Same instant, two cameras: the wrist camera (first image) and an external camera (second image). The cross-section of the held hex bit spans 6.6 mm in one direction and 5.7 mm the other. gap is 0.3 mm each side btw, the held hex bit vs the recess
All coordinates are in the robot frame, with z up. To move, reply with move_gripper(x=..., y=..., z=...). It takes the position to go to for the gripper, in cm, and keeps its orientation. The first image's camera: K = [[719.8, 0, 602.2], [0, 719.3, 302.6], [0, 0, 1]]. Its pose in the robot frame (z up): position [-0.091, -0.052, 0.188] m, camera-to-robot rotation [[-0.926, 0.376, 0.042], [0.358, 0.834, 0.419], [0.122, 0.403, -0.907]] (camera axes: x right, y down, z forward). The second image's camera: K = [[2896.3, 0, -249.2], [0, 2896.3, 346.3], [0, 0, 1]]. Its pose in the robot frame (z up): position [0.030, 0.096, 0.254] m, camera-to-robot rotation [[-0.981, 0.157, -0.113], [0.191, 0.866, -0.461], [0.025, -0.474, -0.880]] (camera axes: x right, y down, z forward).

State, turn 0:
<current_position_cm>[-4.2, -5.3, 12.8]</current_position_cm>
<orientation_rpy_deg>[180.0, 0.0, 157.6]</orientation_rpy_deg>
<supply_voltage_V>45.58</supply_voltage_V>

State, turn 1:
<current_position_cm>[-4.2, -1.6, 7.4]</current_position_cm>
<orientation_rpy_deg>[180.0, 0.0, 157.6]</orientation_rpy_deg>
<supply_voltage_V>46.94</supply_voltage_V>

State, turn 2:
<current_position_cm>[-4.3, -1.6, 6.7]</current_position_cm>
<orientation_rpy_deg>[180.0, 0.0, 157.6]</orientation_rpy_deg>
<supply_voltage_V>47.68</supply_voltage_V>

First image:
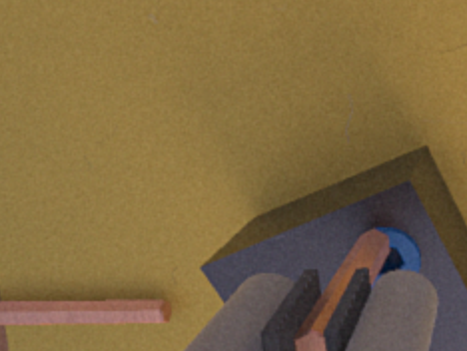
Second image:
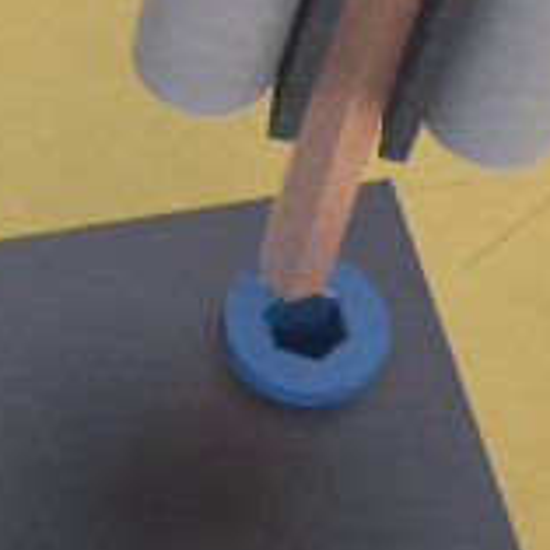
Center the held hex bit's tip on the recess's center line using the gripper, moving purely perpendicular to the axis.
move_gripper(x=-4.3, y=-1.1, z=6.7)
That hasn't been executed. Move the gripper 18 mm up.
move_gripper(x=-4.3, y=-1.6, z=8.5)
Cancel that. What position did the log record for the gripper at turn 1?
[-4.2, -1.6, 7.4]
